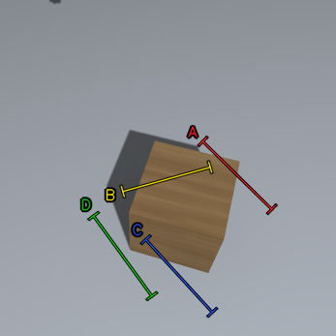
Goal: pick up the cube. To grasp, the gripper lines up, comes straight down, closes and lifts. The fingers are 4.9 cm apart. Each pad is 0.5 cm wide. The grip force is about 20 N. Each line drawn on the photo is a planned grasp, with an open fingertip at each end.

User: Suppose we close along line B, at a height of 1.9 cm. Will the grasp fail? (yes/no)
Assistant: yes
